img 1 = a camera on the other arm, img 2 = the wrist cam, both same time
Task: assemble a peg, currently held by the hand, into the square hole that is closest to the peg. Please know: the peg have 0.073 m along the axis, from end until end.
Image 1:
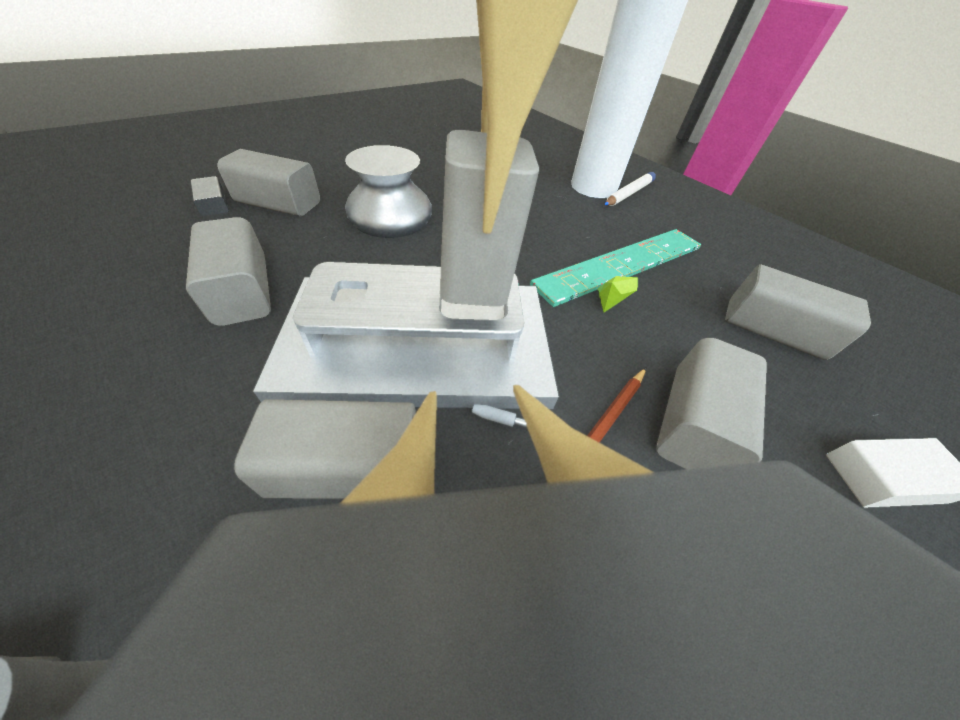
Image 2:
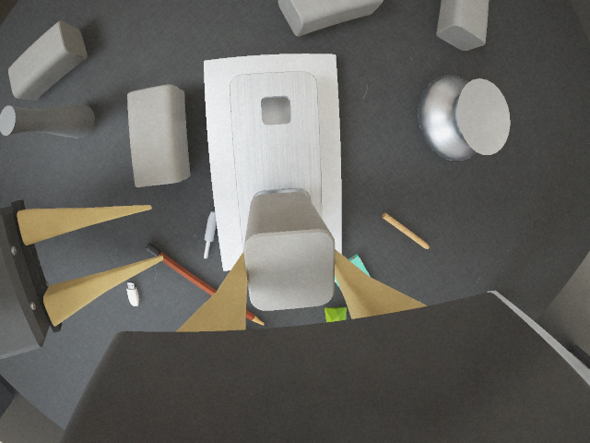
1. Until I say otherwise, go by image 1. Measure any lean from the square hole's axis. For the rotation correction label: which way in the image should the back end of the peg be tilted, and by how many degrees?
Left, 3°
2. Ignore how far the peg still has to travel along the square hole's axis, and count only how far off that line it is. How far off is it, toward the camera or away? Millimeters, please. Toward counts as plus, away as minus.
+1.7 mm
